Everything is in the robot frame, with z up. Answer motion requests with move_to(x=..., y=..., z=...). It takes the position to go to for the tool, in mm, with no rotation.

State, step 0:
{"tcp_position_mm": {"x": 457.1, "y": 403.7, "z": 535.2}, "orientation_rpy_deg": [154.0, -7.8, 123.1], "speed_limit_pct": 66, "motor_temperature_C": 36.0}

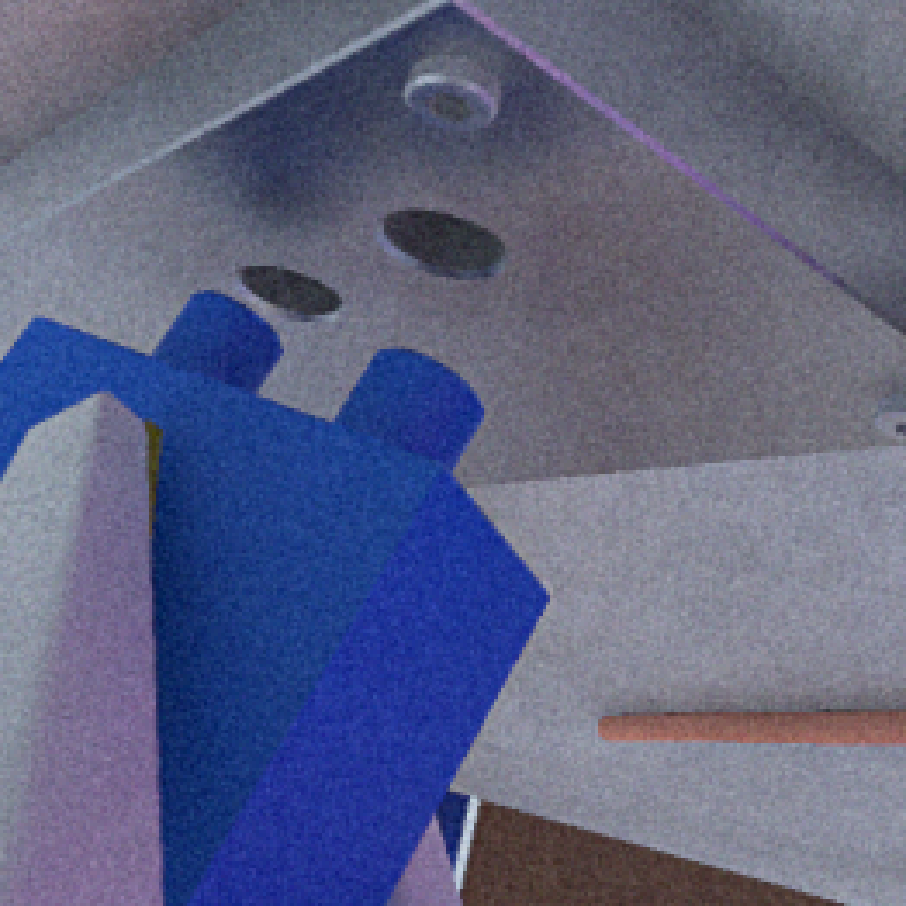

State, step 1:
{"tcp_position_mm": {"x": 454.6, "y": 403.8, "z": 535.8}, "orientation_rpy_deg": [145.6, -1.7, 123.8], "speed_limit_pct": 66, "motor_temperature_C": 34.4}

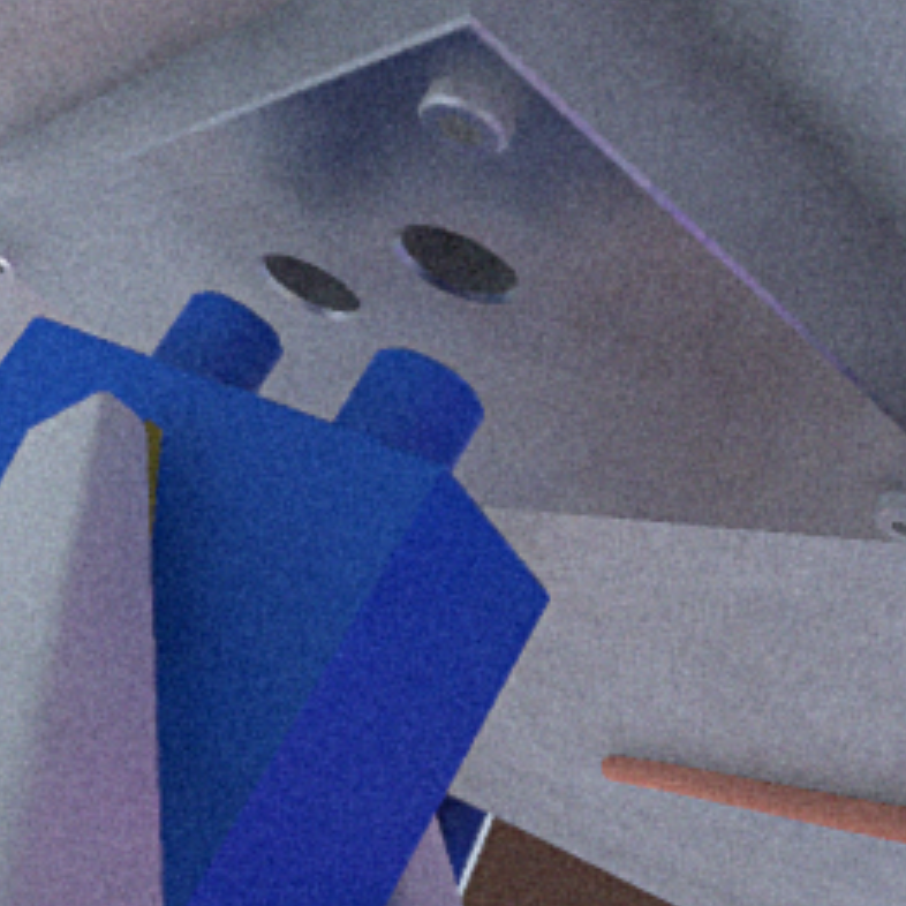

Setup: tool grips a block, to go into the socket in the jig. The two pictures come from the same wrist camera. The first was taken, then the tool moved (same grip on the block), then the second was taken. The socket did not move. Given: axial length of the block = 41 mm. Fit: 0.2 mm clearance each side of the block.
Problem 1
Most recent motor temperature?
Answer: 34.4 C

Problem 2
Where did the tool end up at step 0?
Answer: {"x": 457.1, "y": 403.7, "z": 535.2}

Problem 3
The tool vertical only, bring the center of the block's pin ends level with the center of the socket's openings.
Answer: move_to(x=454.6, y=403.8, z=528.5)
